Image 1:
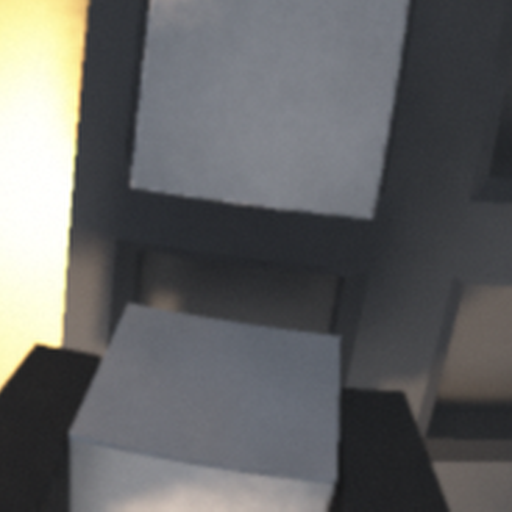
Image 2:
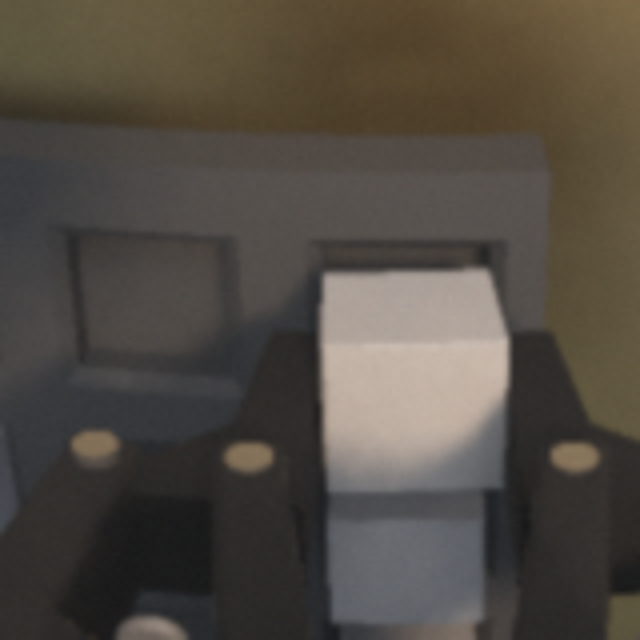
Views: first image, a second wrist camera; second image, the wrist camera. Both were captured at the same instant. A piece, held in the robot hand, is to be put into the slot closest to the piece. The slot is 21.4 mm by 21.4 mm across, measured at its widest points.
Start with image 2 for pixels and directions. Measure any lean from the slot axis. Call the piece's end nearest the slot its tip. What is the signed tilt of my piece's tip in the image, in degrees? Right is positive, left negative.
-3°
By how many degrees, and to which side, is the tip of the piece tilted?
3° to the left
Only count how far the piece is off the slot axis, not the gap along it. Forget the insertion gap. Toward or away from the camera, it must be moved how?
Away from the camera
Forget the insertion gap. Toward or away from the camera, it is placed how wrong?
Too much toward the camera
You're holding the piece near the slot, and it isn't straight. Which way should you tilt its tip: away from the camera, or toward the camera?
toward
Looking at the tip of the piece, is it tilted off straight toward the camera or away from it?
Away
